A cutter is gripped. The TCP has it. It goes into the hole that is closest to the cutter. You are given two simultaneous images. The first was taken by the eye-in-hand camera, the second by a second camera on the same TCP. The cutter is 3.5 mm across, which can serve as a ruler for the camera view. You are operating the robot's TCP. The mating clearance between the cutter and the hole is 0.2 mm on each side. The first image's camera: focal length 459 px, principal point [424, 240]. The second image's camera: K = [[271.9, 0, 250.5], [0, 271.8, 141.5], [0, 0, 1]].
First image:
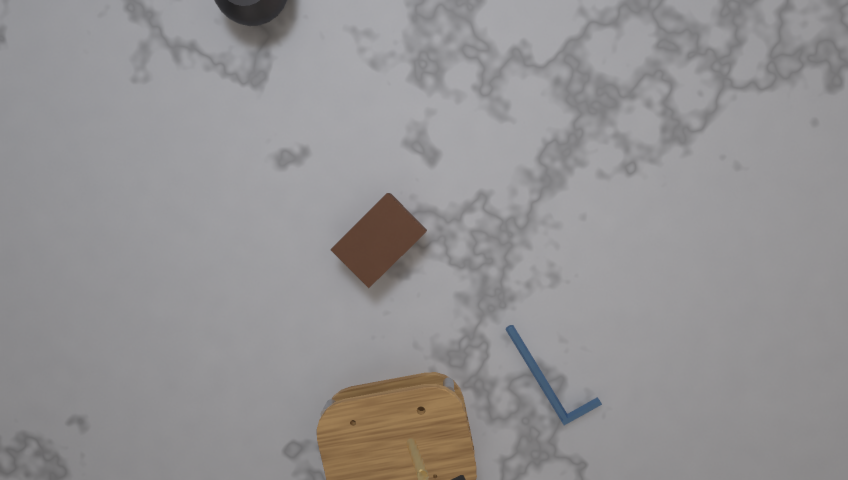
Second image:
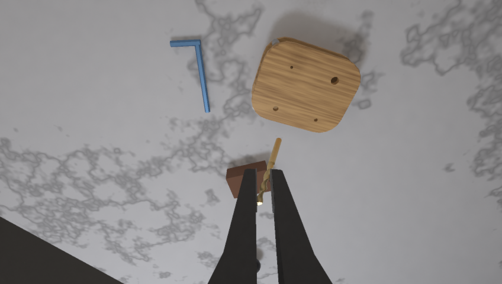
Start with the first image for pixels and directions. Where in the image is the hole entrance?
[421, 410]
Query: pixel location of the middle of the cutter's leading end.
[411, 442]
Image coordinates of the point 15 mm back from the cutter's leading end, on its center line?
[417, 461]
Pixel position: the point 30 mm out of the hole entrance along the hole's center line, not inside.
[417, 447]
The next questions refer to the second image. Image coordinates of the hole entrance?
[275, 108]
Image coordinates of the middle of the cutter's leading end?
[278, 139]
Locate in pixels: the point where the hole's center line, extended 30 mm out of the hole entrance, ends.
[279, 129]
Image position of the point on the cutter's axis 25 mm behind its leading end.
[271, 163]
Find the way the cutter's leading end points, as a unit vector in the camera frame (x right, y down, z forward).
[0.25, -0.52, 0.82]
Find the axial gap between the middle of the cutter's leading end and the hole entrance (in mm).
34.5
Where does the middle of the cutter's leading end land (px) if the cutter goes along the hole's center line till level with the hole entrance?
[275, 114]
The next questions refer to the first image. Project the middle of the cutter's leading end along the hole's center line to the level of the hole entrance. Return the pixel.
[416, 401]
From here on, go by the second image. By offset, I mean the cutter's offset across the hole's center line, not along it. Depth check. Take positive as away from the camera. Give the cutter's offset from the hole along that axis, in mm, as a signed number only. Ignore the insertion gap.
+4.5
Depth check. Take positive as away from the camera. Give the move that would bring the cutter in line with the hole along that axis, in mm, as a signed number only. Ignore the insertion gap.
-4.5
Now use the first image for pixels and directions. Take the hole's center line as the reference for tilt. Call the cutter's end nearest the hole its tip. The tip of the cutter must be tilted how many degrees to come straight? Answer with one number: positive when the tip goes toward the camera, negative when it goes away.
+8°
